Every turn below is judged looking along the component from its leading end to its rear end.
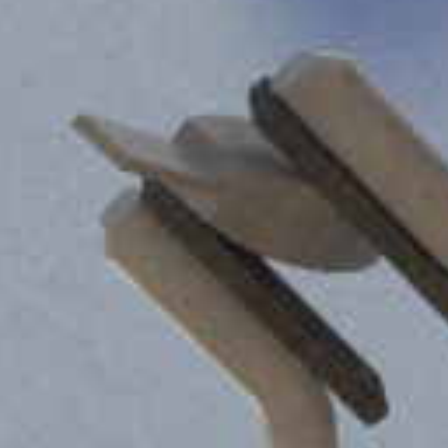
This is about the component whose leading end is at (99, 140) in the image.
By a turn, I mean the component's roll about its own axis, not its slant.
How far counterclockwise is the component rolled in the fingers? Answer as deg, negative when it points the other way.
14
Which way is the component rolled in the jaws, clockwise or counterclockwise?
counterclockwise
